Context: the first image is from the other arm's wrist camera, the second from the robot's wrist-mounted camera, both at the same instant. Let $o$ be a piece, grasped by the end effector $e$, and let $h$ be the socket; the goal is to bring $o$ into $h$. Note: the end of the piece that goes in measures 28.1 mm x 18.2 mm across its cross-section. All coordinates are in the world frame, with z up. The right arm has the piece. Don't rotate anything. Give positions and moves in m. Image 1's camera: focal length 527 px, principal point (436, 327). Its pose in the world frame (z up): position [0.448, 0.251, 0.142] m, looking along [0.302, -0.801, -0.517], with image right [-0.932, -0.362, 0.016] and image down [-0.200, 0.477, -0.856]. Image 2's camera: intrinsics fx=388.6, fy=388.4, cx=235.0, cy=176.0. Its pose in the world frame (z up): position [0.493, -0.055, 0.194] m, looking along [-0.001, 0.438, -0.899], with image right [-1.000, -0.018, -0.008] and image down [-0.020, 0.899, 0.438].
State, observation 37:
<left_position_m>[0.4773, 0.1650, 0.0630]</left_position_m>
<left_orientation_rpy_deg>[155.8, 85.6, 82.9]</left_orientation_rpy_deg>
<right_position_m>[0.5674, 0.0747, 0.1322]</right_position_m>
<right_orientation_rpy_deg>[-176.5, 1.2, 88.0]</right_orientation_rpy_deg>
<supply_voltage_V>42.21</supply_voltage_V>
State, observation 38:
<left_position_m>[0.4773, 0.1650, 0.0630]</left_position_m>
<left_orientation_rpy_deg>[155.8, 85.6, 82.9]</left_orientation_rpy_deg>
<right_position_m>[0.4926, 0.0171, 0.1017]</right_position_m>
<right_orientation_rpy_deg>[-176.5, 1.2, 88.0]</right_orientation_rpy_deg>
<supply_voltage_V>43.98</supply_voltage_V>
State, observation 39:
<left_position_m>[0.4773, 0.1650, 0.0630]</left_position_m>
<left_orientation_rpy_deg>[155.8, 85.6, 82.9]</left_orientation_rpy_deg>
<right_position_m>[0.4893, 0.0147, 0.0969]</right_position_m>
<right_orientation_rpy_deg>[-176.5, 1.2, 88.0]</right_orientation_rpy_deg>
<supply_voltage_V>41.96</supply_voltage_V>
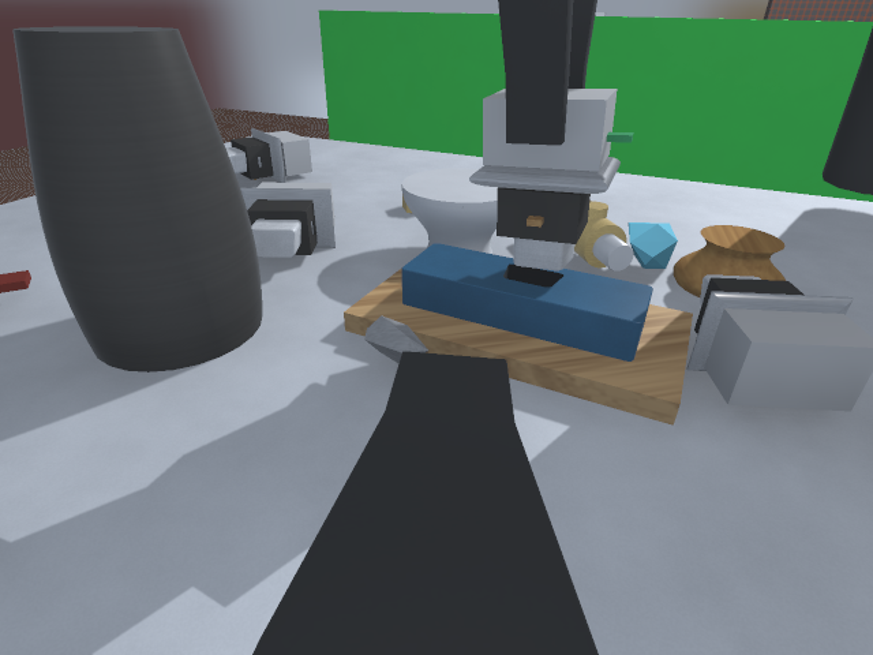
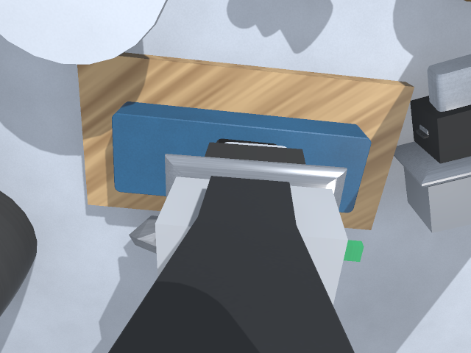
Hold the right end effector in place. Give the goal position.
[0.4893, 0.0147, 0.0969]
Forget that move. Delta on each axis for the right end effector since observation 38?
[-0.0033, -0.0024, -0.0048]
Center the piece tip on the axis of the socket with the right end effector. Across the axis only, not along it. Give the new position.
[0.4927, 0.0170, 0.0969]
